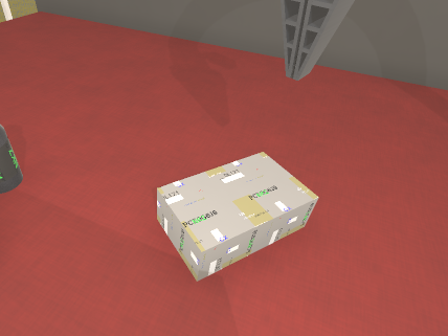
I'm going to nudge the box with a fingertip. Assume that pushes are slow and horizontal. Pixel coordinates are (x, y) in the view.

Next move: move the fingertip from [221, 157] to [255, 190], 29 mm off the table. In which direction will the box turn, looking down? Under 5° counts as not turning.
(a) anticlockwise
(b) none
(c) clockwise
c
